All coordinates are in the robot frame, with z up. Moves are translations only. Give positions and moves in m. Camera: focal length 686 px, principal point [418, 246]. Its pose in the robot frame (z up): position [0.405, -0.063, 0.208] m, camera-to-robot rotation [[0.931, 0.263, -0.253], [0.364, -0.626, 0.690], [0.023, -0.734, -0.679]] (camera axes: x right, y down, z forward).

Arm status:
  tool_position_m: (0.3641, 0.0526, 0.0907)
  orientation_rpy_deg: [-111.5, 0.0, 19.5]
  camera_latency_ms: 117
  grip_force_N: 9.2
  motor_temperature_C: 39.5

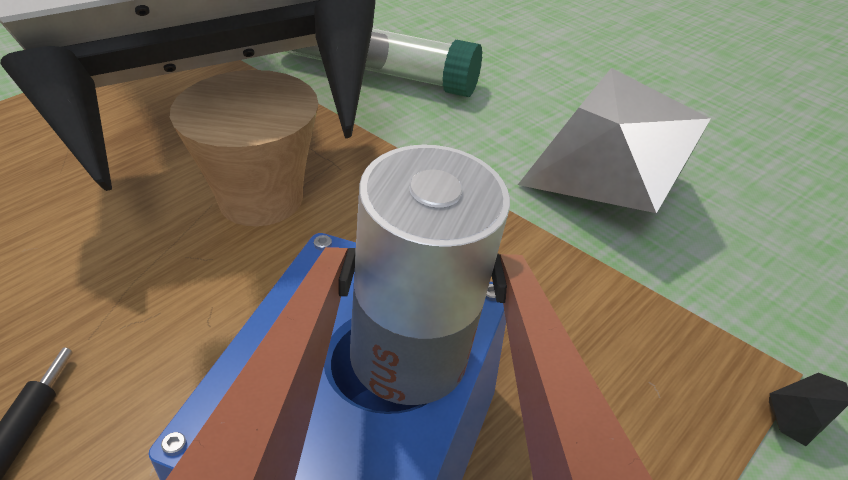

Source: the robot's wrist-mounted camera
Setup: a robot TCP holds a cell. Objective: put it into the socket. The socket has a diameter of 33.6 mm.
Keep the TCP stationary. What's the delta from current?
(0.0000, 0.0000, 0.0000)
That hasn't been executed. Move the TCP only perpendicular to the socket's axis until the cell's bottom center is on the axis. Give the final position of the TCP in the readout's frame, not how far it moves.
(0.3588, 0.0515, 0.0907)
